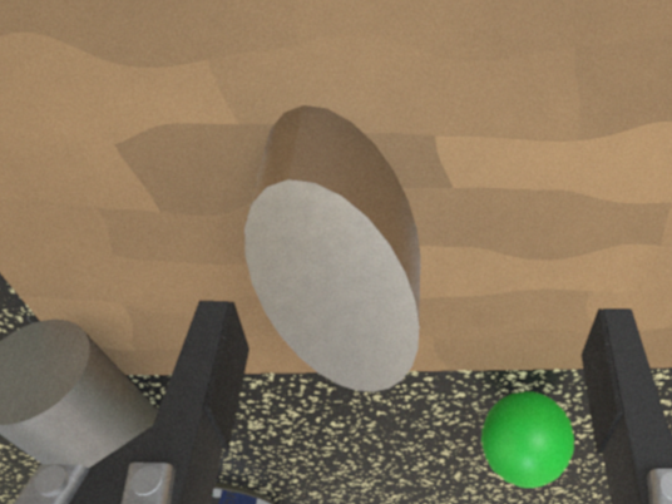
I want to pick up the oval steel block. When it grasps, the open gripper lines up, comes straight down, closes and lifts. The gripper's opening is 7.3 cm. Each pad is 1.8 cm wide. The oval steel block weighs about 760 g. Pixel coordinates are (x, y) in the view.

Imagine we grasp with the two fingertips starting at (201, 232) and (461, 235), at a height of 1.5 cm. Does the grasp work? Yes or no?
Yes
